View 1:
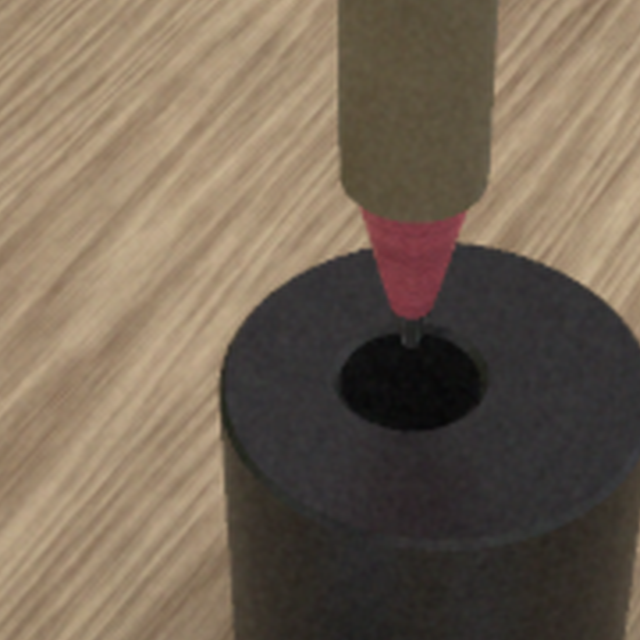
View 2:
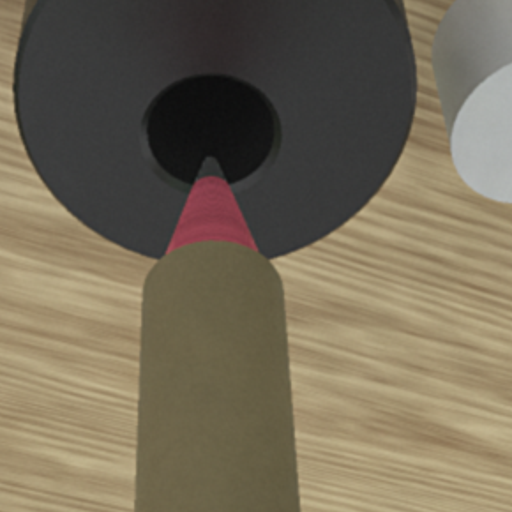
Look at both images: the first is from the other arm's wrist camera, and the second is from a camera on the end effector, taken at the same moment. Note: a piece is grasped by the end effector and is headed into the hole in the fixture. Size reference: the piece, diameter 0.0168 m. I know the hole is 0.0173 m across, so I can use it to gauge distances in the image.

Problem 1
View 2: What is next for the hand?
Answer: It's lined up and straight, so push it straight in.
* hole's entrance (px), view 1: (410, 375)
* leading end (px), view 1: (410, 343)
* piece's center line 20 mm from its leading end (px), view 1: (413, 216)
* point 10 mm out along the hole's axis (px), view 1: (411, 314)
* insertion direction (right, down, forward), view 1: [-0.07, 0.65, 0.75]
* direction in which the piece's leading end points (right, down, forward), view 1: [-0.07, 0.65, 0.76]
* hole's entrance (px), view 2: (210, 138)
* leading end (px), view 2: (210, 162)
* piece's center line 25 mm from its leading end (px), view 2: (212, 289)
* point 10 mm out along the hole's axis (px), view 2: (211, 183)
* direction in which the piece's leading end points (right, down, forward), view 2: [-0.01, -0.79, 0.61]
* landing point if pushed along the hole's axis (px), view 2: (210, 138)
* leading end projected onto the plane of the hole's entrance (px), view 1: (410, 374)
